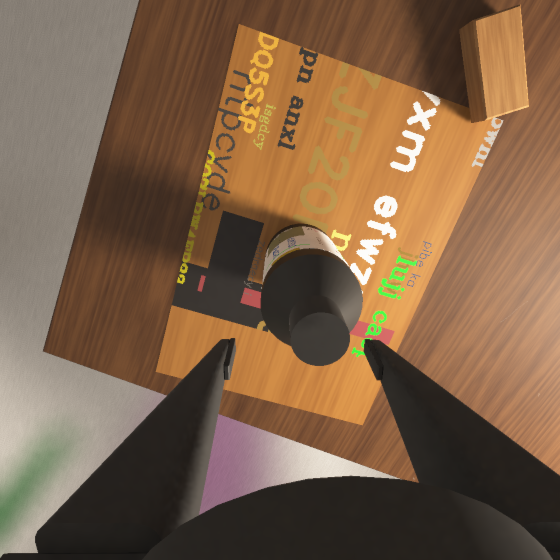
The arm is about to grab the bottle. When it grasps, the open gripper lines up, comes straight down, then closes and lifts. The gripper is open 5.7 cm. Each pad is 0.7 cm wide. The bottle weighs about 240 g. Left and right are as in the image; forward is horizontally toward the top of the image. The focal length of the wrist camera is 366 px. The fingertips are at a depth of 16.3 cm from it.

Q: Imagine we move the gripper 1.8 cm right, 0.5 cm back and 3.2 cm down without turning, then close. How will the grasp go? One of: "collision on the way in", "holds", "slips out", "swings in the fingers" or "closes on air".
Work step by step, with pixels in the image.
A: Open fingertips: [277, 323] and [383, 324]
Their height above the table: 12.6 cm
Way in: clear.
The fingers overlap it by 2.3 cm from their tips.
Width at the pads: 2.9 cm
Once gripped, the pads press on it head-on.
Weight: about 240 g
Center of mass: [305, 281], 0.3 cm horizontally from the middle of where it's gripped
The pads can hold that.
Answer: holds
